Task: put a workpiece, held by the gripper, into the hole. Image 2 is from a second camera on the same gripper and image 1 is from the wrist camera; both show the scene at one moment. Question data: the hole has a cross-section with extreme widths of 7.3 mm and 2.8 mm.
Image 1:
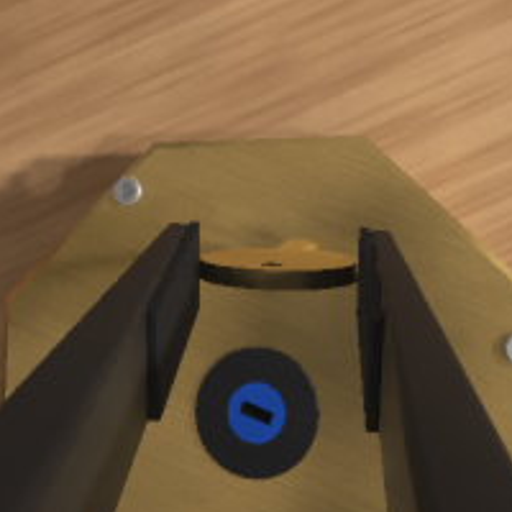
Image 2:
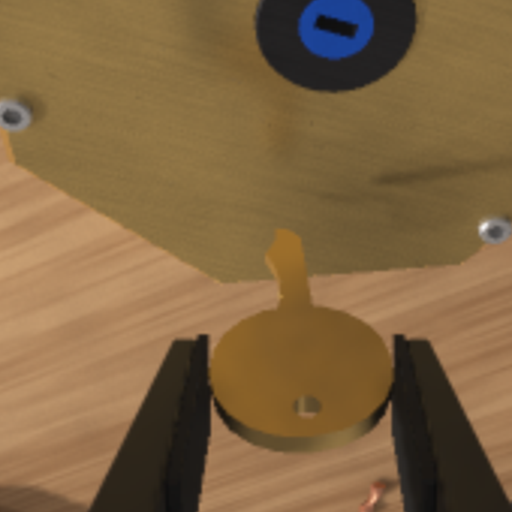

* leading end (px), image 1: [304, 244]
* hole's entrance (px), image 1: [256, 412]
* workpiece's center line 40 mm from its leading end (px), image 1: [274, 271]
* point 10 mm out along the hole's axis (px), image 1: [250, 423]
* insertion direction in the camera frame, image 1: [0.10, 0.19, 0.98]
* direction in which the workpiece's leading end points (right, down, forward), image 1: [0.15, 0.09, 0.98]
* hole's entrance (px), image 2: [336, 26]
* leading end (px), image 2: [280, 233]
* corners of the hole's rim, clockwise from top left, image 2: [318, 13], [359, 25], [353, 38], [313, 27]
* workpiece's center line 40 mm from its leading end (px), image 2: [304, 397]
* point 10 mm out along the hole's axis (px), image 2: [341, 57]
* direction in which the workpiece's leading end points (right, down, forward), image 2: [-0.11, -0.46, 0.88]
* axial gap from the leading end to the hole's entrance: 11 mm
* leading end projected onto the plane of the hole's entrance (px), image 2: [278, 196]
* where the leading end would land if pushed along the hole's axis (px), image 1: [308, 243]
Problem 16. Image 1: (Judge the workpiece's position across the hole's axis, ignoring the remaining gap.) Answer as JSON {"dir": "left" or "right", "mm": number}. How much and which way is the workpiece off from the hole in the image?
{"dir": "right", "mm": 12}
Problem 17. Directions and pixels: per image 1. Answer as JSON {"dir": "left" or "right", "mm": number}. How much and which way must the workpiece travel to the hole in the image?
{"dir": "left", "mm": 12}
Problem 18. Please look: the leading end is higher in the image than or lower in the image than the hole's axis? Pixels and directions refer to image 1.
higher
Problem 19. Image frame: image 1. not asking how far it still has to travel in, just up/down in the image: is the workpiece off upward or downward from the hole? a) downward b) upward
b
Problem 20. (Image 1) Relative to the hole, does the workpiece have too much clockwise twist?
No.
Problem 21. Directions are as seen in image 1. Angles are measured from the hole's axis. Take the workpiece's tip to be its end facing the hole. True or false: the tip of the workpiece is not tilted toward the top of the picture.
False
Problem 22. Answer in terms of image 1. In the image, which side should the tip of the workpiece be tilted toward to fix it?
Left
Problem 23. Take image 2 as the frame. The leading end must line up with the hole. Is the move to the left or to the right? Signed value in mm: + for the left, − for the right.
-13
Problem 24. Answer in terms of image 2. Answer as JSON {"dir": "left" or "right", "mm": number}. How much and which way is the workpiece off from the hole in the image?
{"dir": "left", "mm": 13}
